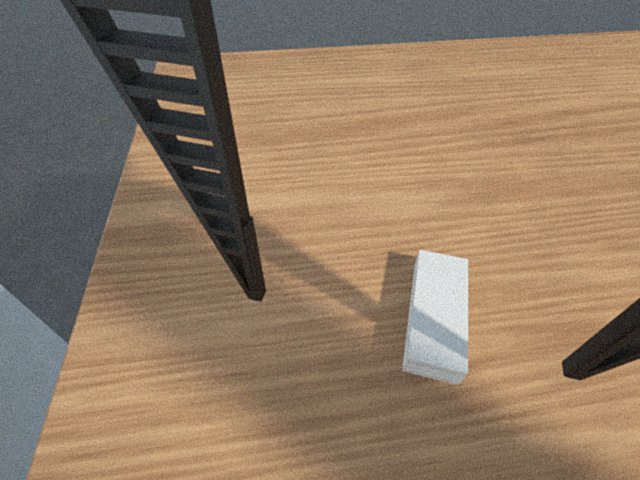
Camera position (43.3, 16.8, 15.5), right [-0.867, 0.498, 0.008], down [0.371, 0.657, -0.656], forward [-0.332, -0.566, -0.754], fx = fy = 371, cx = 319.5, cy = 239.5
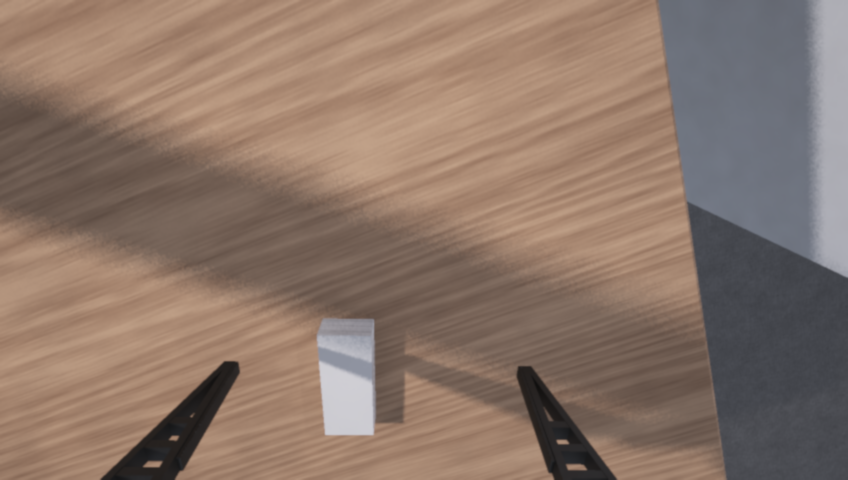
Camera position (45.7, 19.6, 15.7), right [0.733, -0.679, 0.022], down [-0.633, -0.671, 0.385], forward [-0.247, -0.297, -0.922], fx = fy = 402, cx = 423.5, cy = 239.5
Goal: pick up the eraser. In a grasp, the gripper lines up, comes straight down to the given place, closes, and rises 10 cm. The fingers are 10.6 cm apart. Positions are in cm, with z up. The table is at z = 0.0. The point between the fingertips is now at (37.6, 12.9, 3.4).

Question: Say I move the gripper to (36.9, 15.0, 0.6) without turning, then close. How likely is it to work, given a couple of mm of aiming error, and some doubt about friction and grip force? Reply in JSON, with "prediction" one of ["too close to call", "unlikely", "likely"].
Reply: {"prediction": "unlikely"}

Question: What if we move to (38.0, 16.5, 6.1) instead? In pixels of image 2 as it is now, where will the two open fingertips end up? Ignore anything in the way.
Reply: (110, 348) and (477, 355)

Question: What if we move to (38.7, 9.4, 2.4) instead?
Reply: (334, 383) and (583, 387)
